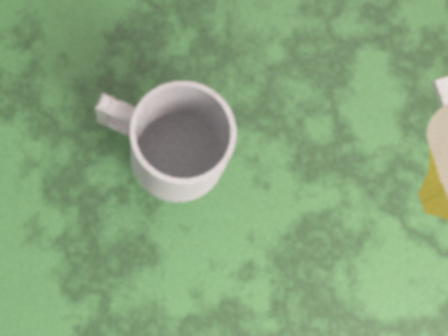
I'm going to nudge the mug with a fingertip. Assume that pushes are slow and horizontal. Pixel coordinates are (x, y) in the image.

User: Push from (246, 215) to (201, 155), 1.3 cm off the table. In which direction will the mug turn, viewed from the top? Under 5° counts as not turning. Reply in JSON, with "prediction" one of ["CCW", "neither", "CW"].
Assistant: {"prediction": "CCW"}
